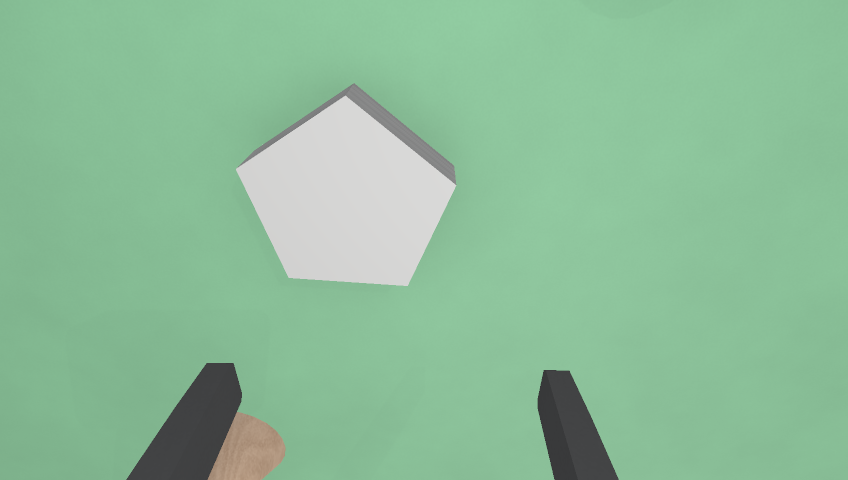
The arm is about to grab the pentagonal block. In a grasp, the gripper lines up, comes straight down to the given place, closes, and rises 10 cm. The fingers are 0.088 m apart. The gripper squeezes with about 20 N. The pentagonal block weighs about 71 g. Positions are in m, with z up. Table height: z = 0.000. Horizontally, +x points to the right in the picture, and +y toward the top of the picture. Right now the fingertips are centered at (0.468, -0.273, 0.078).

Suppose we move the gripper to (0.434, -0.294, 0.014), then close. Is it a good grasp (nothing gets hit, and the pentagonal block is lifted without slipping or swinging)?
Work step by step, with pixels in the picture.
Open fingertips: (225, 297) and (426, 301)
Their height above the table: 0.014 m
Way in: clear.
Between the pads: nothing. They close 0.004 m to the side of it.
Answer: No.

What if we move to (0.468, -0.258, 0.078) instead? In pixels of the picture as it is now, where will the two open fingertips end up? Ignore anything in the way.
(226, 338) and (548, 345)

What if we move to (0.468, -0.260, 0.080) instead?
(224, 349) and (548, 356)

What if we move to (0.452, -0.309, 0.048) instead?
(244, 384) and (471, 389)

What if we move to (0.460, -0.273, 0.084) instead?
(201, 395) and (515, 402)

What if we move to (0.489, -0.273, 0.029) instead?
(339, 281) and (569, 285)

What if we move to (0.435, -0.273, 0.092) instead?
(92, 419) and (425, 427)
